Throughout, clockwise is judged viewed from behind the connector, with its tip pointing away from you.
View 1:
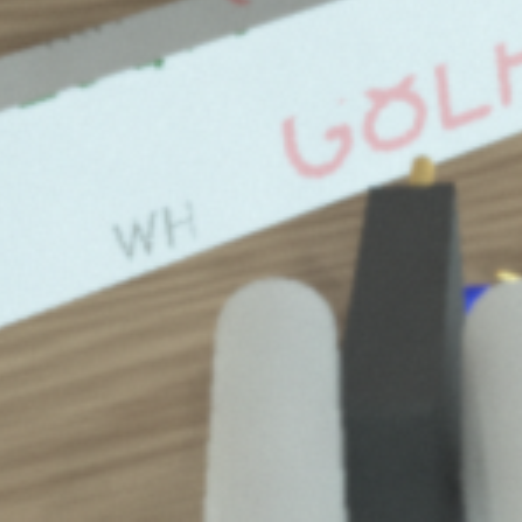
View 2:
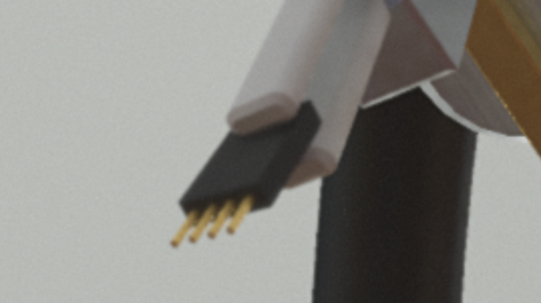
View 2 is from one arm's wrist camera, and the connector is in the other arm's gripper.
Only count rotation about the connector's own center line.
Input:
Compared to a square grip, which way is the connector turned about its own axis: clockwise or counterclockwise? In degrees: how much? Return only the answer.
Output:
5° counterclockwise
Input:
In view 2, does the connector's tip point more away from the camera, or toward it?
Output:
toward
